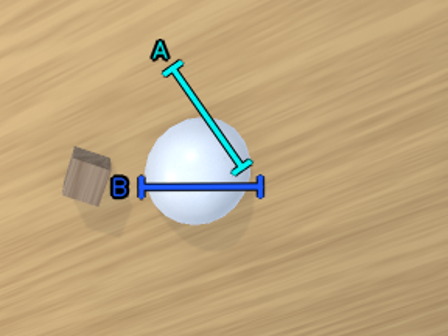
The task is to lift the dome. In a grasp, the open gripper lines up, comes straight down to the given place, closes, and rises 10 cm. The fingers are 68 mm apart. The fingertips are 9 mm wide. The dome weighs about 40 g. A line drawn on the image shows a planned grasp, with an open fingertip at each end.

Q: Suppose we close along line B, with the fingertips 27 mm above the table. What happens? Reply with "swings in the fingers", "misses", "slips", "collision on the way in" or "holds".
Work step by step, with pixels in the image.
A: Open fingertips: (141, 187) and (260, 186)
Way in: clear.
The fingers overlap it by 5 mm from their tips.
They meet a corner or a slope.
That's too steep for friction to hold.
Answer: slips
